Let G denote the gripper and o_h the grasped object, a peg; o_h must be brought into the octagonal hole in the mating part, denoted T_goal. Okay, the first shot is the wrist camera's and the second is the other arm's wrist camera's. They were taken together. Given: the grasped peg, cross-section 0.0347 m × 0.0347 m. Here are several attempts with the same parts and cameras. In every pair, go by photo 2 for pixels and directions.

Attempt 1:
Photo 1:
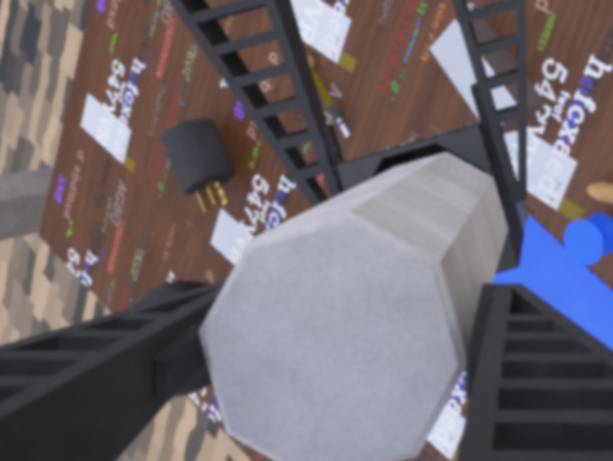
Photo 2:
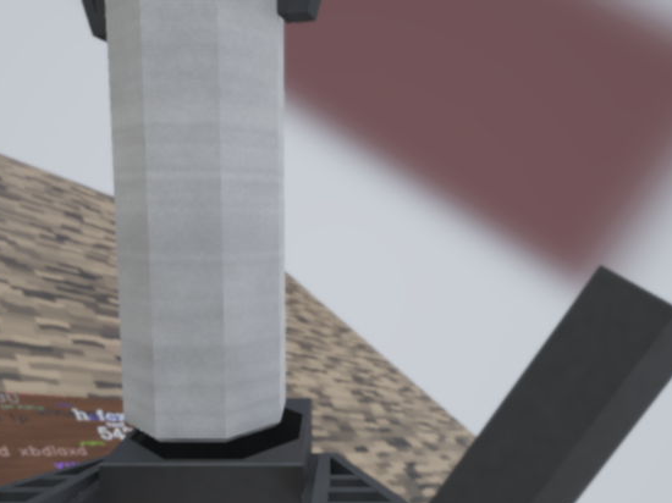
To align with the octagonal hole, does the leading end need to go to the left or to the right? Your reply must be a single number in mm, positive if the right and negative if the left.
3

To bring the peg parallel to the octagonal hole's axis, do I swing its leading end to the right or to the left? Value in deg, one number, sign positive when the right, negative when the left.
0

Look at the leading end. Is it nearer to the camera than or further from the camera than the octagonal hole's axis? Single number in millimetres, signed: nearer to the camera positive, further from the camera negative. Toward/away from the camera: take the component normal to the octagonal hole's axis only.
-3

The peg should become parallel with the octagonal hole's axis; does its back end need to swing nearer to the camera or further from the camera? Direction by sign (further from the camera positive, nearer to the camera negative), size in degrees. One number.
0

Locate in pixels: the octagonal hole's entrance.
(221, 425)

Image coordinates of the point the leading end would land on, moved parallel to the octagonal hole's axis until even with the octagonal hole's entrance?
(209, 422)

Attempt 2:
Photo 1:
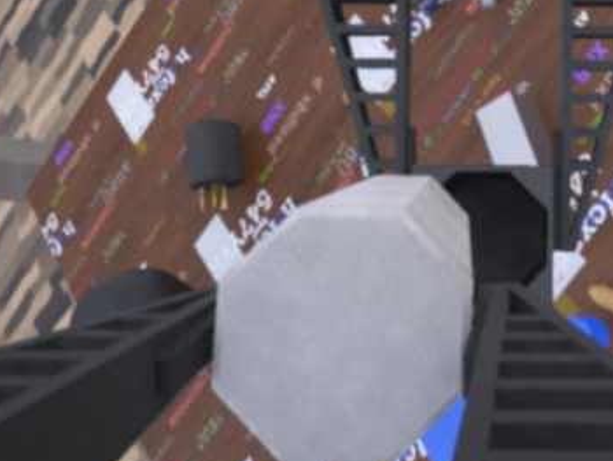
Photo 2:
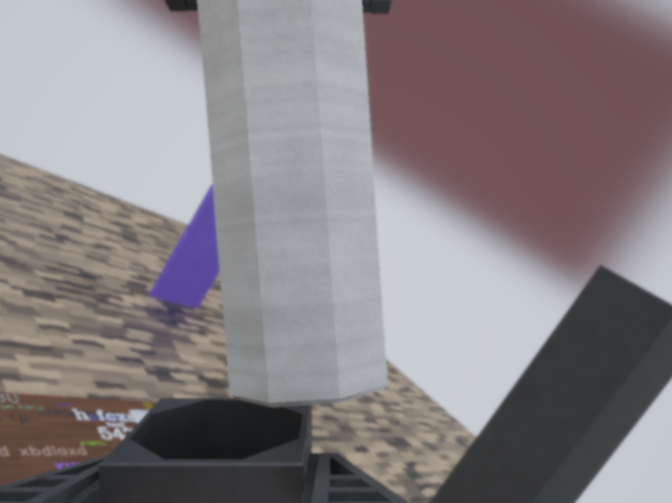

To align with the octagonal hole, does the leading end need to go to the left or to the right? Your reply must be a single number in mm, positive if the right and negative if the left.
-21

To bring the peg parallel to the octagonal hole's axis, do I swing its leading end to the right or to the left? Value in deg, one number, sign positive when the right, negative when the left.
-3

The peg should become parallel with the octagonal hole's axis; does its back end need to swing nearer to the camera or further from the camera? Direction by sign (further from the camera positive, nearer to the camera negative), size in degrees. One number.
-6

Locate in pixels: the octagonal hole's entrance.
(221, 425)

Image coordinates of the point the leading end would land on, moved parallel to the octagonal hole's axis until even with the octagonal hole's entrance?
(311, 424)
